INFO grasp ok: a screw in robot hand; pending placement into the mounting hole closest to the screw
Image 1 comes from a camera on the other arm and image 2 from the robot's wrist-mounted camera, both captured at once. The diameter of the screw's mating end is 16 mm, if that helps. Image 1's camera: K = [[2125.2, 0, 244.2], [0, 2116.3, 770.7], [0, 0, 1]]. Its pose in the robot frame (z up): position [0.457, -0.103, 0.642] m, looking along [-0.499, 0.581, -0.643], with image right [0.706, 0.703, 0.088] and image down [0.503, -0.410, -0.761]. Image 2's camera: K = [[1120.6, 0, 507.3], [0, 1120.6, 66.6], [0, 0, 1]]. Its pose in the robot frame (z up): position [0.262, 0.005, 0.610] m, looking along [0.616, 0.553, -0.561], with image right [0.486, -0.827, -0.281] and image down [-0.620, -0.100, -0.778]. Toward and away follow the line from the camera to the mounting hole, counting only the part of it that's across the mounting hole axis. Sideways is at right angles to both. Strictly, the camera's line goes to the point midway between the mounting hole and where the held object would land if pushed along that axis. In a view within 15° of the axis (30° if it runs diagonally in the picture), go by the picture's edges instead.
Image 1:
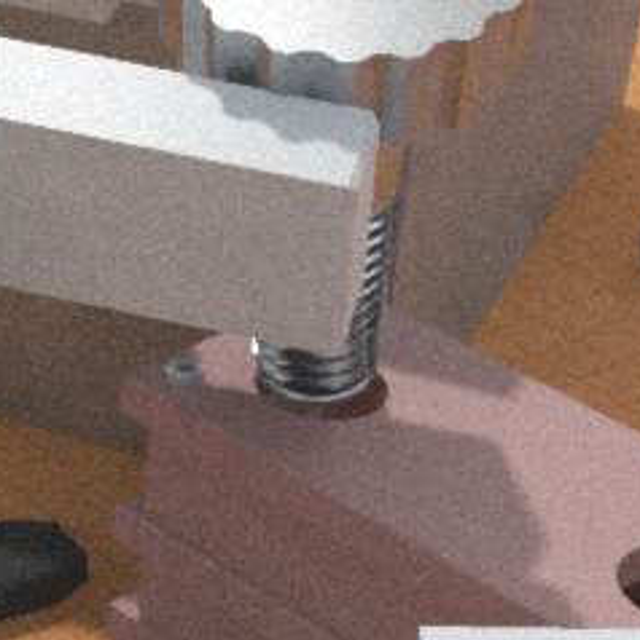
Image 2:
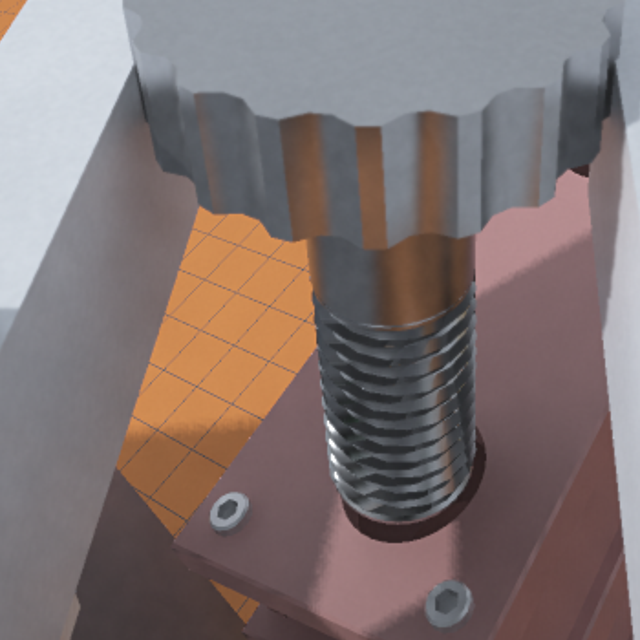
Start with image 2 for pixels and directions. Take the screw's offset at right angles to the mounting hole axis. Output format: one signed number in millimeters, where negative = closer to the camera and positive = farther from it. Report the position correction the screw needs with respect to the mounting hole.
1.0

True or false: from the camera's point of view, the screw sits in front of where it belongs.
True

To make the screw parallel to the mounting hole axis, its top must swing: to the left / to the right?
left

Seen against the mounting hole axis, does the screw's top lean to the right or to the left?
right

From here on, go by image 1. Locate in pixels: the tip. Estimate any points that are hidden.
(315, 360)

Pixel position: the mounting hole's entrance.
(321, 385)

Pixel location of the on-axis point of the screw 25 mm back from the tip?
(327, 208)

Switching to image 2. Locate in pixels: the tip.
(402, 463)

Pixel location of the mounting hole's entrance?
(413, 471)

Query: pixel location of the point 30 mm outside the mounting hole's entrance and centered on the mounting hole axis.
(311, 292)

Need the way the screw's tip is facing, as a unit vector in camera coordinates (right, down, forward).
[-0.02, 0.82, 0.57]

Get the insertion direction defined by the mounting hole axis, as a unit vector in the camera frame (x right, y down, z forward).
[0.28, 0.78, 0.56]

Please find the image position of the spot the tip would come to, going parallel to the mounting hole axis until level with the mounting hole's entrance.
(412, 480)

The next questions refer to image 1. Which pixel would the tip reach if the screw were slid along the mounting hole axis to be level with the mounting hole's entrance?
(312, 383)

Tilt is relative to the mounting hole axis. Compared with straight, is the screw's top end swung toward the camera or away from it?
The top end is swung toward the camera.

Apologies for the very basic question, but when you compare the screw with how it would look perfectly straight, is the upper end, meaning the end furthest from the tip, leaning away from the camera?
No
